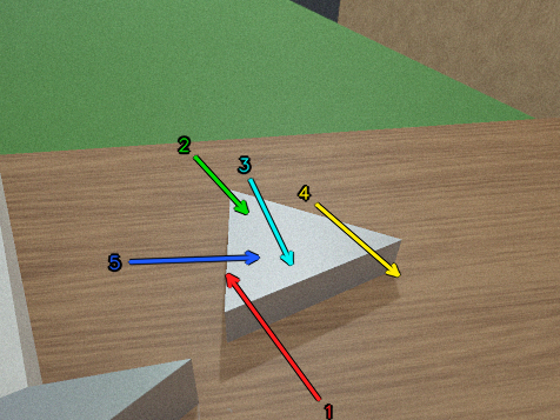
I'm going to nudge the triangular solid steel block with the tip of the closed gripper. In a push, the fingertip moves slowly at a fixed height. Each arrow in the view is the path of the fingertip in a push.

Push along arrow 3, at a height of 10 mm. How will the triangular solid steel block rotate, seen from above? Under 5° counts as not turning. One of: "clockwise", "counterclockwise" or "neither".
counterclockwise
